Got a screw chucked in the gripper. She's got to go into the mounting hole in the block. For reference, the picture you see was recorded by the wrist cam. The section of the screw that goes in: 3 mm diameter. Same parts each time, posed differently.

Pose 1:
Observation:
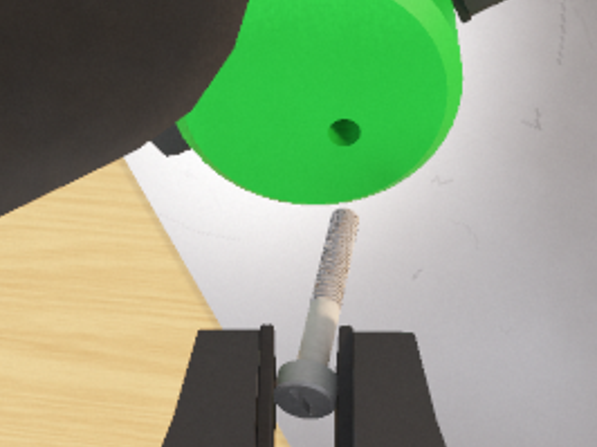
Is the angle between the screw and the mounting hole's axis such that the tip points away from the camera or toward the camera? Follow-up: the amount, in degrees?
toward, 3 degrees

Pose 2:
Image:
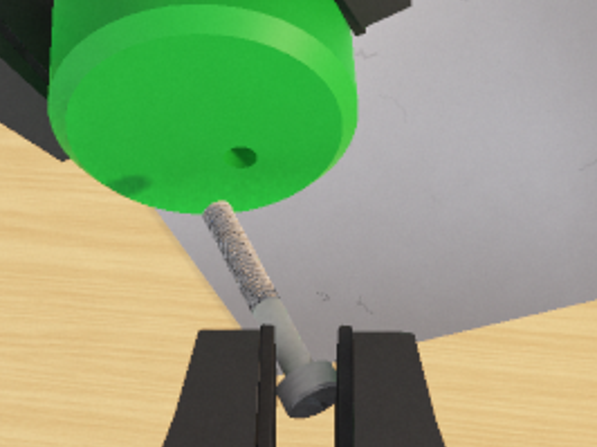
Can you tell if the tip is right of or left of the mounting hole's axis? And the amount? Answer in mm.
left, 2.6 mm
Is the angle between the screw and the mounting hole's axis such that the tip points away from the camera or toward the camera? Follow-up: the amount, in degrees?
away, 2 degrees

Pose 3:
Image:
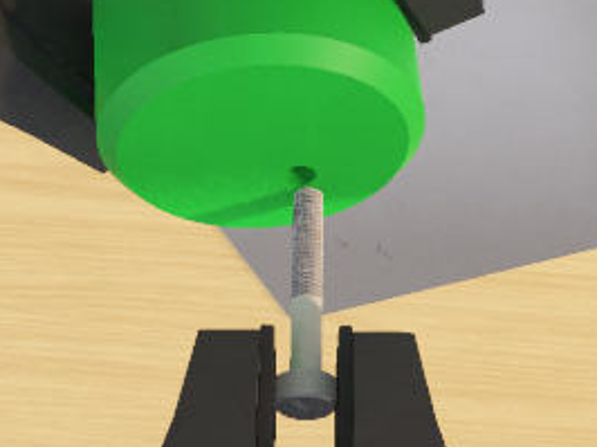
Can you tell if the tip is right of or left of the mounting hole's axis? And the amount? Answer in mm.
right, 0.8 mm
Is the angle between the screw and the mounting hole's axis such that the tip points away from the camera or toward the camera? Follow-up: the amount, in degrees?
away, 6 degrees

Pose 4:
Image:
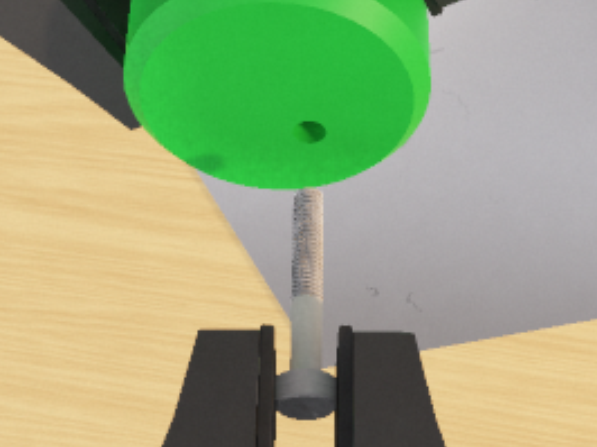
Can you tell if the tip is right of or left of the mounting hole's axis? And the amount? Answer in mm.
0.0 mm
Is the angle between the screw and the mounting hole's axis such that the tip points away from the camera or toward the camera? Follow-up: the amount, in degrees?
0 degrees

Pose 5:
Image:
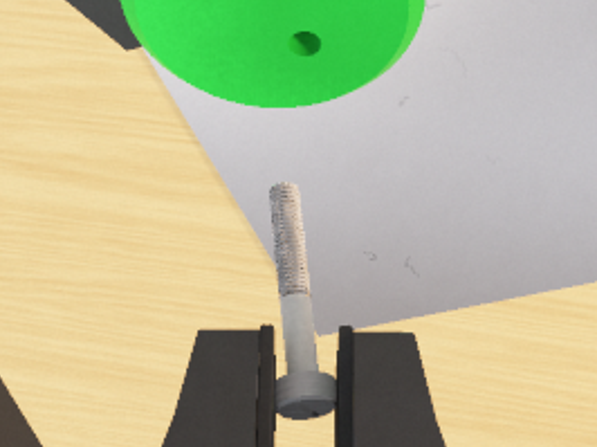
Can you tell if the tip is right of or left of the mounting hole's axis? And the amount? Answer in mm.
left, 1.7 mm
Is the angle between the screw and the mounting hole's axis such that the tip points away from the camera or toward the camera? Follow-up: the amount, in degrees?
toward, 3 degrees

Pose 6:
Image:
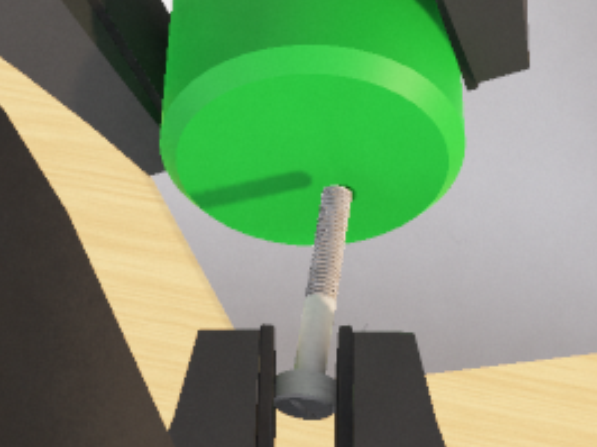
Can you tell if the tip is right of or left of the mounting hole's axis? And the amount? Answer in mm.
left, 0.2 mm
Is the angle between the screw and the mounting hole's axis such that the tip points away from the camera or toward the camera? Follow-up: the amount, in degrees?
toward, 2 degrees

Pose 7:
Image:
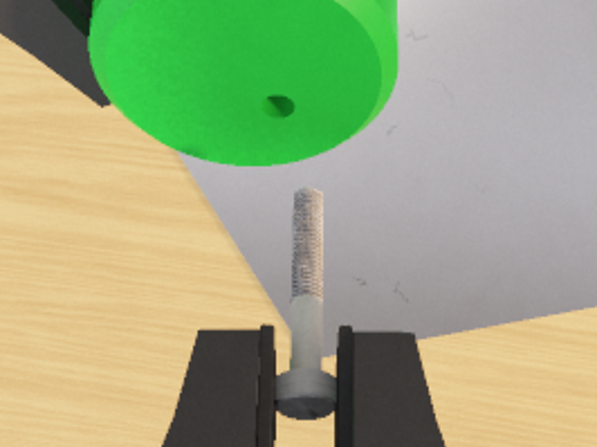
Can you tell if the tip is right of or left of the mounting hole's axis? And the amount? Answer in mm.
right, 3.2 mm
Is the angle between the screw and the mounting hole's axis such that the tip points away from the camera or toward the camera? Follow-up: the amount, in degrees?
0 degrees

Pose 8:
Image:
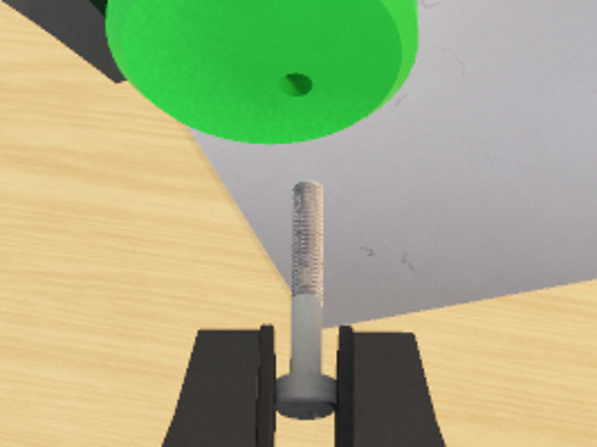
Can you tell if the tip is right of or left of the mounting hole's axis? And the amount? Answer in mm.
right, 1.4 mm
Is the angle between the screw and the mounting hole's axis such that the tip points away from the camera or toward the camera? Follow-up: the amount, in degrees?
toward, 2 degrees
